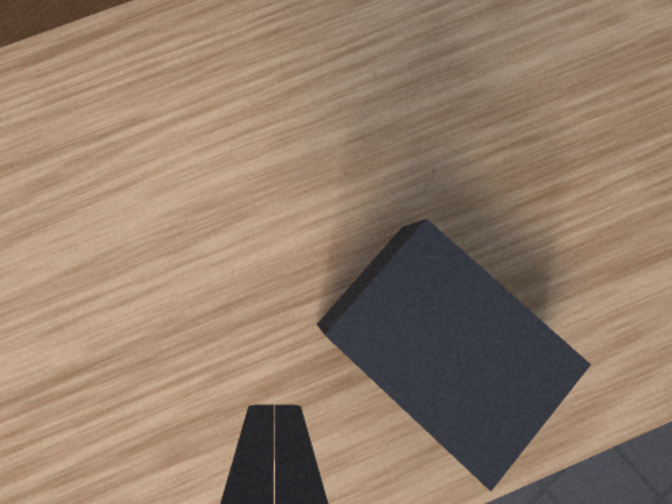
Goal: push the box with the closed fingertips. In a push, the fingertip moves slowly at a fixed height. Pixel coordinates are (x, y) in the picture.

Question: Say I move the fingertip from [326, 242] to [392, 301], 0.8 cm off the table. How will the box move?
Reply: It slides along with almost no turn.
